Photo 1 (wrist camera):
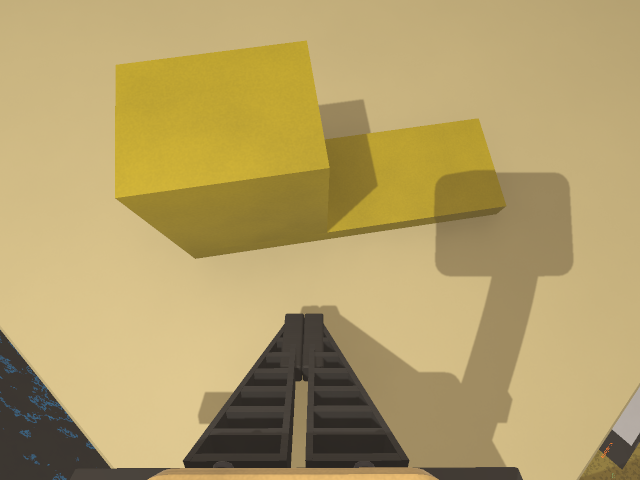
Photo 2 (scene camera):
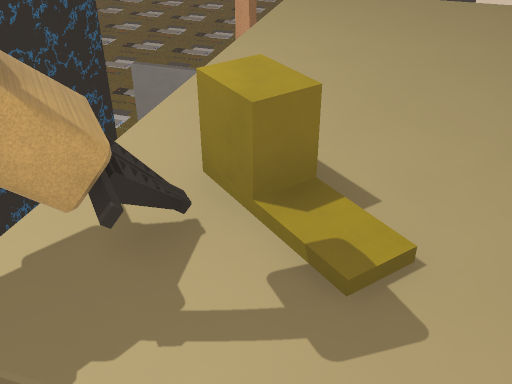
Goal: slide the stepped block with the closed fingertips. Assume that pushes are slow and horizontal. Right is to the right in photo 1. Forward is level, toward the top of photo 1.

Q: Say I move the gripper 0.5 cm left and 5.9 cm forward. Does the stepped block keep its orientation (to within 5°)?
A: No

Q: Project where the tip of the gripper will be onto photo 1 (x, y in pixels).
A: [295, 186]

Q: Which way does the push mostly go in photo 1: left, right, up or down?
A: up
